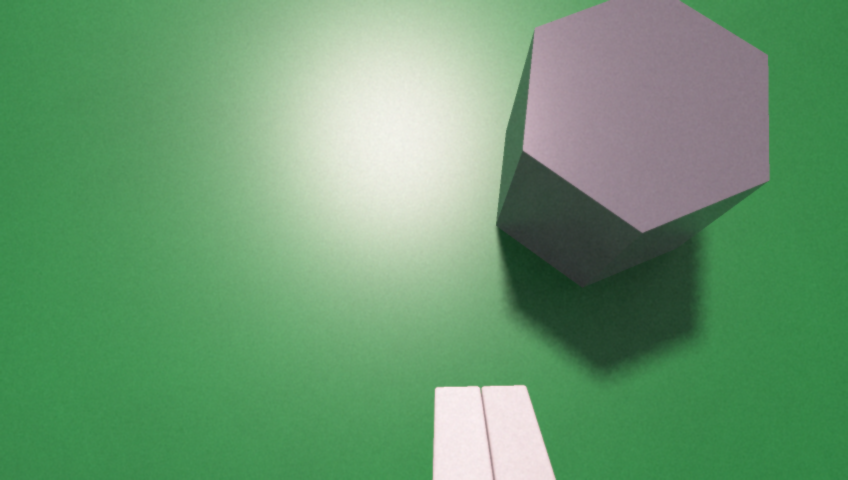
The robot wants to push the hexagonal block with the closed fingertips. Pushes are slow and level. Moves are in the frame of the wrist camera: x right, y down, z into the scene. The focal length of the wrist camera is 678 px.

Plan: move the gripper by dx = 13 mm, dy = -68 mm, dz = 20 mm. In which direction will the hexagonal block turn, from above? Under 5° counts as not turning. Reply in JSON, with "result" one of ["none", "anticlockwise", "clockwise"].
{"result": "clockwise"}

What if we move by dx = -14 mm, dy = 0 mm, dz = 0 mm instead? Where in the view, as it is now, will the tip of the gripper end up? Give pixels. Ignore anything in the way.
(397, 437)
